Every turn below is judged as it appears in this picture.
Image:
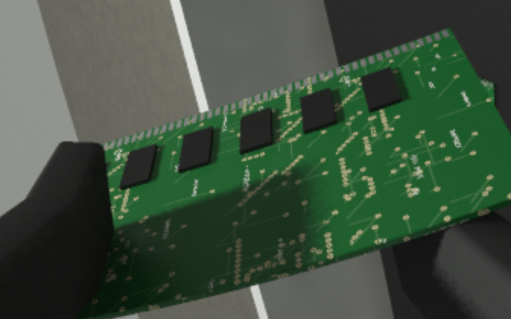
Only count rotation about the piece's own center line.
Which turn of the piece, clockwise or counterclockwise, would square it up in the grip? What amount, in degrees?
clockwise, 21°
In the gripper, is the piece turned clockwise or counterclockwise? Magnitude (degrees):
counterclockwise, 21°
